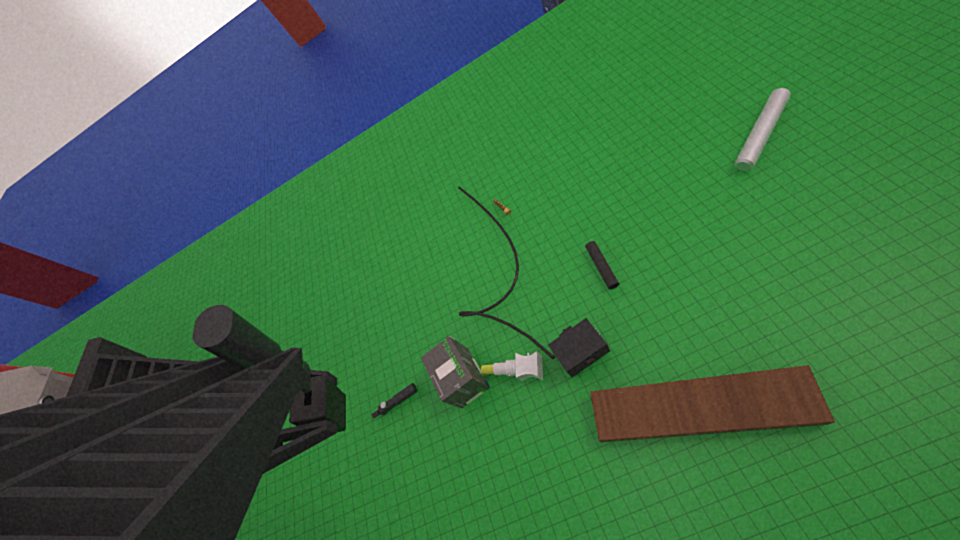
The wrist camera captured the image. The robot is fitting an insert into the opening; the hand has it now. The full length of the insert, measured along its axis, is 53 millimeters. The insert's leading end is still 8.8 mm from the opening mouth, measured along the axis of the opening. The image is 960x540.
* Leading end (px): (307, 385)
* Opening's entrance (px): (307, 397)
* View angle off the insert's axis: 28 degrees
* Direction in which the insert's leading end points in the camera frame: [0.03, 0.52, 0.86]
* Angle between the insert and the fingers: 38 degrees
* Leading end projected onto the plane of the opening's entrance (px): (316, 392)
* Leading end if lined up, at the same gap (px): (298, 391)

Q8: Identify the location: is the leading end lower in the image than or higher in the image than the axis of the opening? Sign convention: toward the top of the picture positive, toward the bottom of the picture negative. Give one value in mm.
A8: 1.9

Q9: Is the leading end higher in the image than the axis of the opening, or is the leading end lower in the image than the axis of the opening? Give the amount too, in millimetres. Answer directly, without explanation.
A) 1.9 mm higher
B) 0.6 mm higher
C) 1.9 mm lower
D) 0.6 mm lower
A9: A

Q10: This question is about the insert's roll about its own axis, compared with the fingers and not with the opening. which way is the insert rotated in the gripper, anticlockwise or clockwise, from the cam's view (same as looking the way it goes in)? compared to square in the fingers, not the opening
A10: anticlockwise

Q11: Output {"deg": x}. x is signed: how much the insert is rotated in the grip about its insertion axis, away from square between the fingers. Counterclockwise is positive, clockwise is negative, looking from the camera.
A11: {"deg": 13}

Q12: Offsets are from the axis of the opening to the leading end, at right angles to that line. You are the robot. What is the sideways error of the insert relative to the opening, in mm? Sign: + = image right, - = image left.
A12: +2.7 mm

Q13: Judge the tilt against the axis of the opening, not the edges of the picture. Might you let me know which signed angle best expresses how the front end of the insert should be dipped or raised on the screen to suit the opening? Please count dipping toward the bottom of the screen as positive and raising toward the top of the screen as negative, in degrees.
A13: +2°
